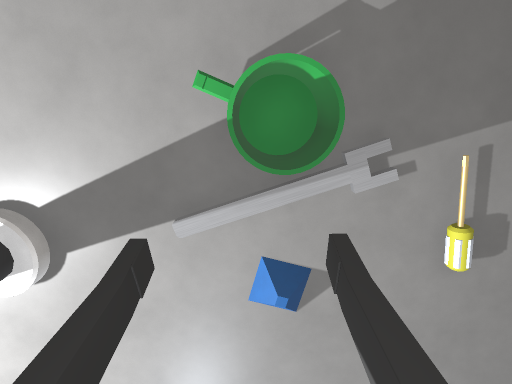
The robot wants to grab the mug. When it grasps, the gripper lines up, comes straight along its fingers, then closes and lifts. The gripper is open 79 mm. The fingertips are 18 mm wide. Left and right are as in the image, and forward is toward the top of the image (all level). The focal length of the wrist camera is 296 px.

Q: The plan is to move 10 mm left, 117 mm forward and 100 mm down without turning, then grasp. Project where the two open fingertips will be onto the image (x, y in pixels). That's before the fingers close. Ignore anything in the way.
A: [172, 27] and [289, 23]

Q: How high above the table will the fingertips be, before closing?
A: 57 mm

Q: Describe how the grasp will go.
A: The fingers miss it, and close on air.

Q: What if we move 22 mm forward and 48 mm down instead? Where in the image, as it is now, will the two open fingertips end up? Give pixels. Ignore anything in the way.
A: [176, 182] and [310, 179]

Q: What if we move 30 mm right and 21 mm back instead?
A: [218, 294] and [388, 290]

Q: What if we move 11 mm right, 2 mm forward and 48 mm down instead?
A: [196, 213] and [327, 210]

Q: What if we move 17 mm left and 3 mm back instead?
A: [115, 259] and [289, 255]
